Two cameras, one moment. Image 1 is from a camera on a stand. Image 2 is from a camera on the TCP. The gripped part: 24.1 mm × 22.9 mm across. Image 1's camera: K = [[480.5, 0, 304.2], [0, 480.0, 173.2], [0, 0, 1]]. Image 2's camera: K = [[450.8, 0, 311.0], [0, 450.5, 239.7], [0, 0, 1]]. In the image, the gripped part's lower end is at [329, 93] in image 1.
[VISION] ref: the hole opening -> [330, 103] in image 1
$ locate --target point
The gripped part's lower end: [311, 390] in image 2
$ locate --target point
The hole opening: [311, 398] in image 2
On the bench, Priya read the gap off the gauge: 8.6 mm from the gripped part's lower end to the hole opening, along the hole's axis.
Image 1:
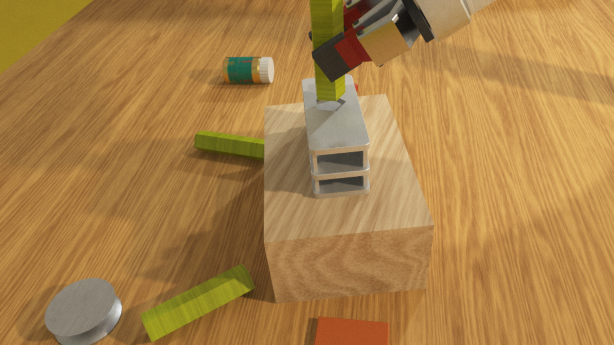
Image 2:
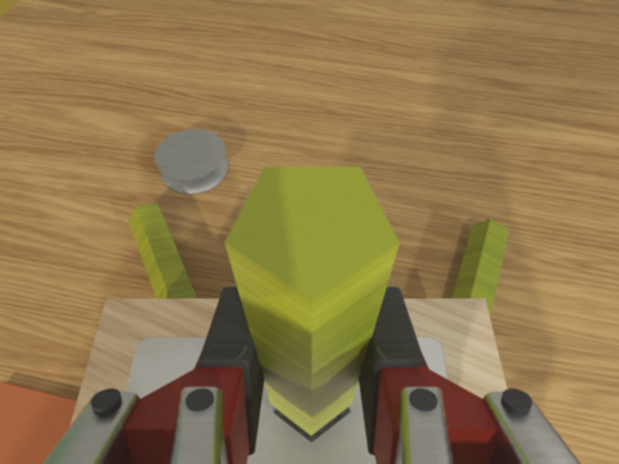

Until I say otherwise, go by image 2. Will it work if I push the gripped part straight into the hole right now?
Yes. It's lined up and straight, so slide it straight in.

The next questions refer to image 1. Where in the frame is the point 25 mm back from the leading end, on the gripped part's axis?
[327, 65]

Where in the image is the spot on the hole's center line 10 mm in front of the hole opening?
[329, 92]

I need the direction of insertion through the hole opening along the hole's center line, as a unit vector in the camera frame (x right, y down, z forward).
[0.08, 0.76, 0.64]

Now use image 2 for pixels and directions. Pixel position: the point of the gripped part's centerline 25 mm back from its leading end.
[311, 363]

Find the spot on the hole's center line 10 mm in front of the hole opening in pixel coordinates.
[311, 389]

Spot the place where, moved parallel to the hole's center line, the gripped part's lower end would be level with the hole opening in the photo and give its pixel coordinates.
[311, 398]

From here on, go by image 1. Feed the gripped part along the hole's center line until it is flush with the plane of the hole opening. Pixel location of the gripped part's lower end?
[330, 103]
